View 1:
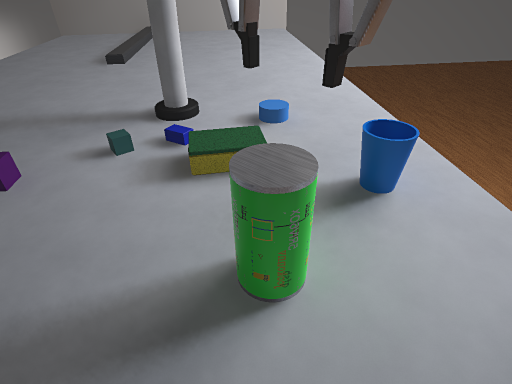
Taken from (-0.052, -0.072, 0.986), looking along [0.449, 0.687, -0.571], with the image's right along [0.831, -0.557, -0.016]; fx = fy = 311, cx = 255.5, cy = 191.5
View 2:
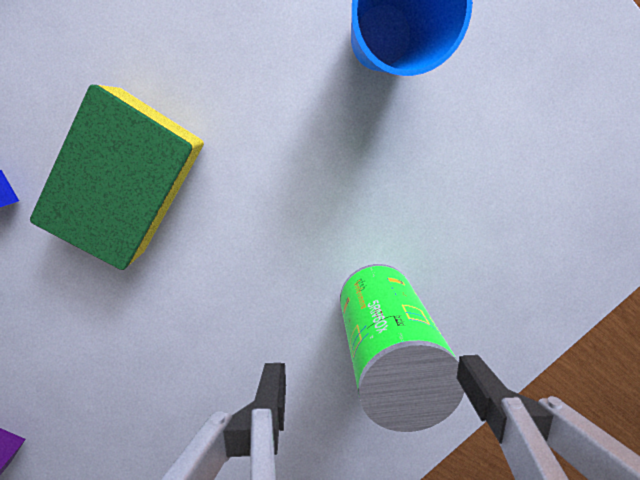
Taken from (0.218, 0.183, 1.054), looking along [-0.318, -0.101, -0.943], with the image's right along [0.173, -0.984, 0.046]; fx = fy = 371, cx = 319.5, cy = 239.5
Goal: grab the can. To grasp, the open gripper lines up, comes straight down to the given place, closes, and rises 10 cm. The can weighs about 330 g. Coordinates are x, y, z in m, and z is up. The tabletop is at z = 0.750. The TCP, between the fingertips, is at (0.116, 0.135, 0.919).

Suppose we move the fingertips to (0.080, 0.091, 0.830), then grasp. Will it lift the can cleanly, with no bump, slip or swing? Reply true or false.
true

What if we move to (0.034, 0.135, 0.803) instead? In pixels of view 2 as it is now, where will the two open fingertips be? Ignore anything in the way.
(276, 360) and (371, 356)

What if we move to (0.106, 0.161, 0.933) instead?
(217, 411) and (404, 402)

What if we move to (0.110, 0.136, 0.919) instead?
(280, 384) and (450, 376)

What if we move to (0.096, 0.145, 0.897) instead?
(261, 375) and (410, 369)
